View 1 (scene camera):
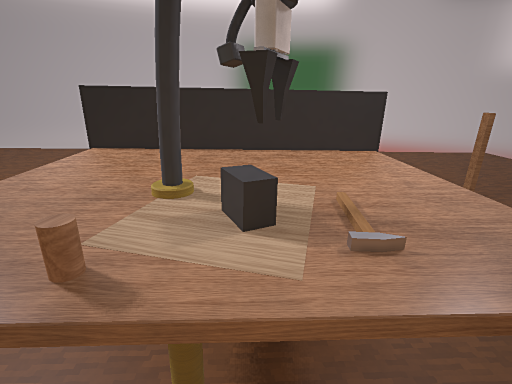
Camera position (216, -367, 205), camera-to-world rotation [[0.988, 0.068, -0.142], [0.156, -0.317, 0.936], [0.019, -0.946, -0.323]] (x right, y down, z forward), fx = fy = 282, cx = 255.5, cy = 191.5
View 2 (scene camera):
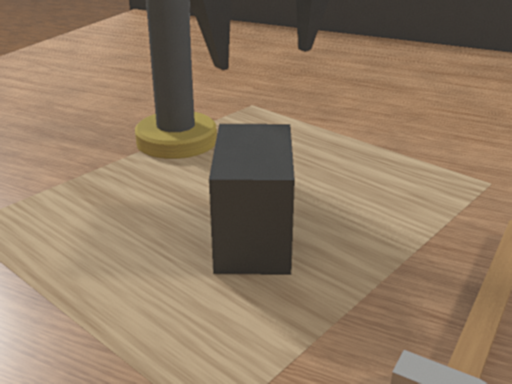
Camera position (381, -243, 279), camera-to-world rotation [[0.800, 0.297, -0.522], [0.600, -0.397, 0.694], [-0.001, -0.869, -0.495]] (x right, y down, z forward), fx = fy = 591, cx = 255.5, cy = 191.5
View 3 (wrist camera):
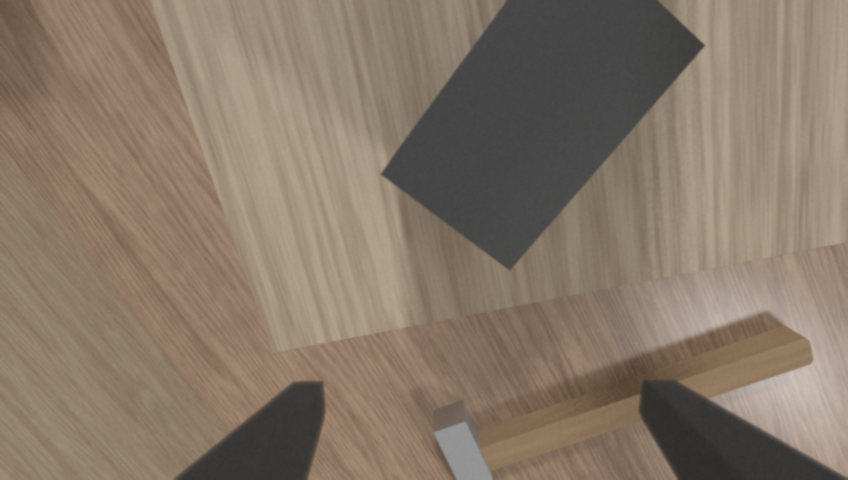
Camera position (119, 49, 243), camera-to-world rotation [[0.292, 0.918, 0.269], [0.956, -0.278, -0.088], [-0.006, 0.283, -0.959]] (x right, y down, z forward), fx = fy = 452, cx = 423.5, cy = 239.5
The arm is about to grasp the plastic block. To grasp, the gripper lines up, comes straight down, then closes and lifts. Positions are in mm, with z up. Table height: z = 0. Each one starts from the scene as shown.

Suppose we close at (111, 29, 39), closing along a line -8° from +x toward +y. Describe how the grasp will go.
A finger hits the plastic block on the way in.

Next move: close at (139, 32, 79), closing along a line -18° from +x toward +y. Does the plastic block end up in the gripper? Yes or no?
No
